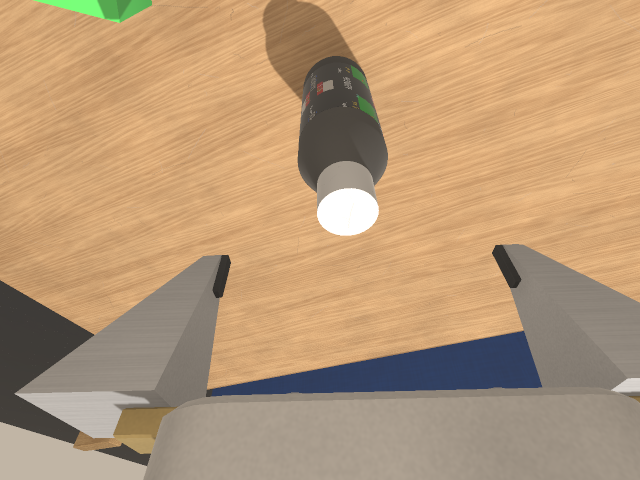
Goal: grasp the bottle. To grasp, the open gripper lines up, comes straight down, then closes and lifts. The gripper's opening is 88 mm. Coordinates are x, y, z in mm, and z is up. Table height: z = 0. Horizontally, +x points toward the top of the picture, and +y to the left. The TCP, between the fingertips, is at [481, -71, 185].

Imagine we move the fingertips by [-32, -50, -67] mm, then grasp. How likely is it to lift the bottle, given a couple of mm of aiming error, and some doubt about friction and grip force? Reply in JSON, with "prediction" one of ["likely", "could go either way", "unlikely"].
{"prediction": "unlikely"}

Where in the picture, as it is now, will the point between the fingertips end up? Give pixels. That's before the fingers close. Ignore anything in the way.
[435, 204]

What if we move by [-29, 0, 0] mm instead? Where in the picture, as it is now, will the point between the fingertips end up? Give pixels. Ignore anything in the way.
[353, 303]

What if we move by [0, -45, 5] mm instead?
[499, 263]

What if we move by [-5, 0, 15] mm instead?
[363, 298]

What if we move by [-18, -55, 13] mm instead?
[518, 315]

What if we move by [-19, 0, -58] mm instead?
[346, 195]

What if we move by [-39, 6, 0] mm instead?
[337, 317]

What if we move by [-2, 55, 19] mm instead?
[182, 305]
